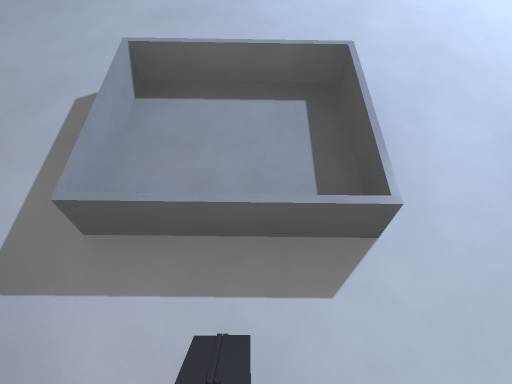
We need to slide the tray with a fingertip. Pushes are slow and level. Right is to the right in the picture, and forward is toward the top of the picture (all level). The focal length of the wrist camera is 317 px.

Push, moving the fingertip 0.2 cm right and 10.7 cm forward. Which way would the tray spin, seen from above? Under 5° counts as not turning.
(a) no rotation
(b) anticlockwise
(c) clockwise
a

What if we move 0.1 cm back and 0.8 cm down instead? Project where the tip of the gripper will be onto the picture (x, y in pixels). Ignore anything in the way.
[224, 357]

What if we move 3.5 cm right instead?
[320, 354]

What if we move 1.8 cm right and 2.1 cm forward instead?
[272, 295]
